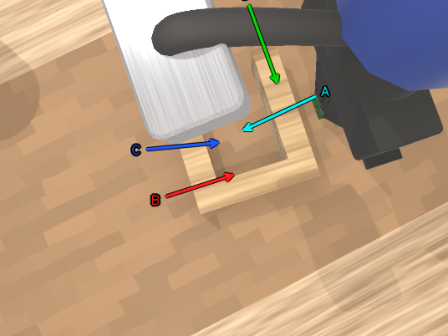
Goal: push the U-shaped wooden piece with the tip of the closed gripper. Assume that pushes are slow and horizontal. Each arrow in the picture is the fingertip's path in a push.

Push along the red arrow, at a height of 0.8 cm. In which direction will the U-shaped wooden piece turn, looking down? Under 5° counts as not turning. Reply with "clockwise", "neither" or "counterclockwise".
counterclockwise

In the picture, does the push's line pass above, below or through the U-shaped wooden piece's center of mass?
Below it

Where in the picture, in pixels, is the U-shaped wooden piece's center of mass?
(242, 143)

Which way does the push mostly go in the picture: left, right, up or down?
right

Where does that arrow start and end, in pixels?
From (166, 196) to (232, 175)
